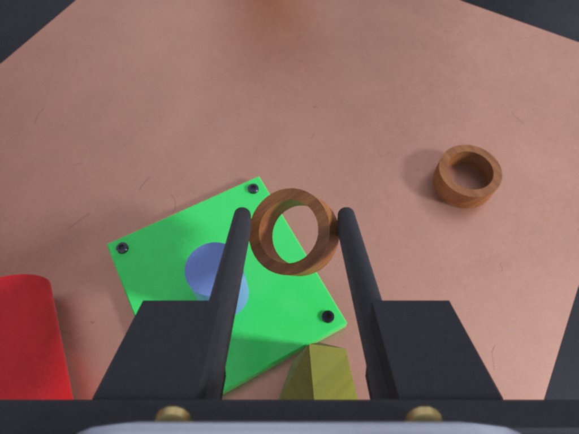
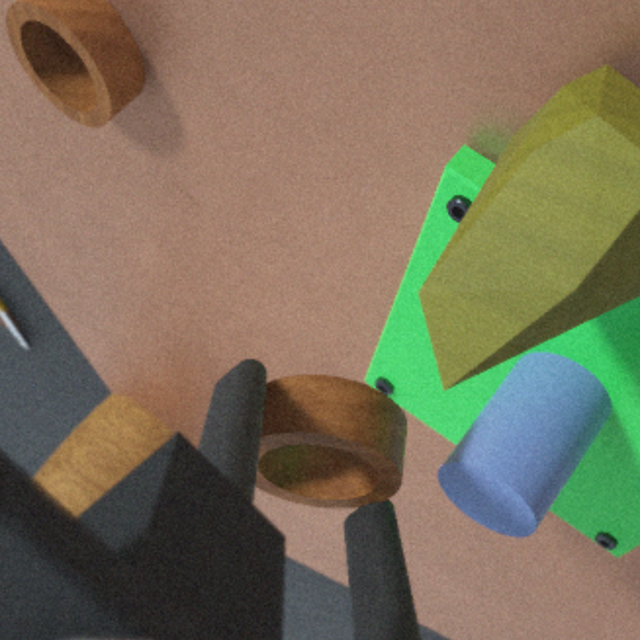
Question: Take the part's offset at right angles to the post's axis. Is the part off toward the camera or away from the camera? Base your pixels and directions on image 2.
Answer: toward the camera
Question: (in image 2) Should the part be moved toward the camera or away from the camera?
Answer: away from the camera
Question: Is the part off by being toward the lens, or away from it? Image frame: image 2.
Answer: Toward the lens, 5 mm.
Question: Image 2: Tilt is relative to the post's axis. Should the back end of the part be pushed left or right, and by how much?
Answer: Left, 27°
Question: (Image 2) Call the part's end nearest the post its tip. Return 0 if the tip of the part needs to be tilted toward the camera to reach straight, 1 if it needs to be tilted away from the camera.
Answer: 0
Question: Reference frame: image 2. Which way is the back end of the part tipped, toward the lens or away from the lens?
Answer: Toward the lens
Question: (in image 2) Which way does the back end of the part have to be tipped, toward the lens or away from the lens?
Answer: Away from the lens
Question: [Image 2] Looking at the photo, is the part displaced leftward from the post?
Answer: Yes
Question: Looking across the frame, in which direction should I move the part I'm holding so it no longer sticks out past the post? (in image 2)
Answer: To the right.
